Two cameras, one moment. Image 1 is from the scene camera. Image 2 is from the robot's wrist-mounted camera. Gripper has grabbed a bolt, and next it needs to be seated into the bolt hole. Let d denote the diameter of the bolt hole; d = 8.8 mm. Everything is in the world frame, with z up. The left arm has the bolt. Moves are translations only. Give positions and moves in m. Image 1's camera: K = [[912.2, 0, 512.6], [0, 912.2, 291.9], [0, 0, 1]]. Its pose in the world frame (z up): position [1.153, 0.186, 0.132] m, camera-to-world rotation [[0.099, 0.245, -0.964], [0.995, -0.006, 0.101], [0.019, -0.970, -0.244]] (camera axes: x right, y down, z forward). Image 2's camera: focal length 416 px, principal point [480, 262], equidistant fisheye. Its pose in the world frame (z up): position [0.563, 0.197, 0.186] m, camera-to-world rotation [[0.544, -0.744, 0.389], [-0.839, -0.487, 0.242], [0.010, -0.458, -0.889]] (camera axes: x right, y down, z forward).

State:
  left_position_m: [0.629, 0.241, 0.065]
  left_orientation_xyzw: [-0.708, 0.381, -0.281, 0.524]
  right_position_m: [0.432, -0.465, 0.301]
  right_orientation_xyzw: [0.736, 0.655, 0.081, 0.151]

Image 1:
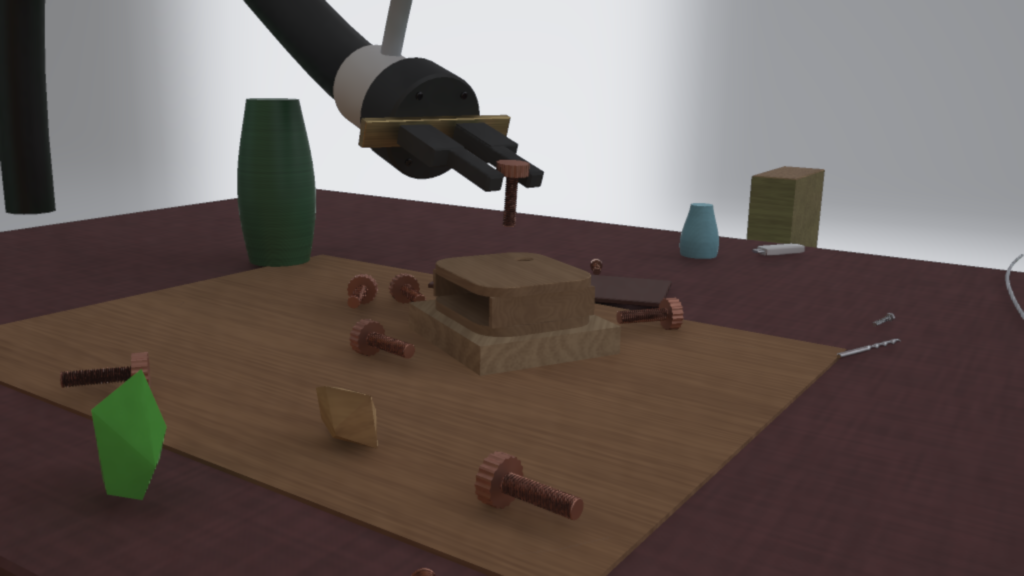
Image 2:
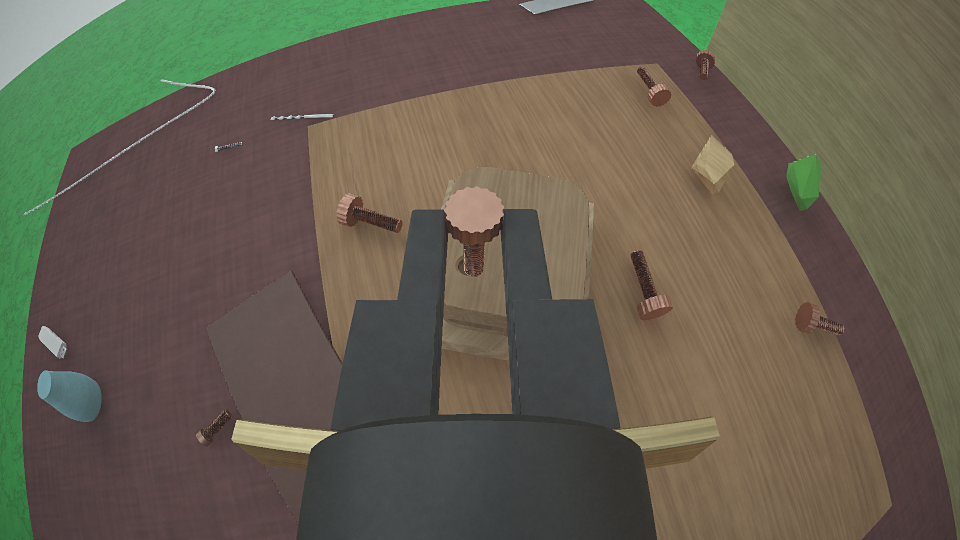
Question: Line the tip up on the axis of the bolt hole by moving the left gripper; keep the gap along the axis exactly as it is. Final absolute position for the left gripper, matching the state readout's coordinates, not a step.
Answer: [0.637, 0.249, 0.065]

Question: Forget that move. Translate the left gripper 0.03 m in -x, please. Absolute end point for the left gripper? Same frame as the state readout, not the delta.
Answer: [0.599, 0.241, 0.065]

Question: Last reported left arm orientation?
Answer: [-0.708, 0.381, -0.281, 0.524]
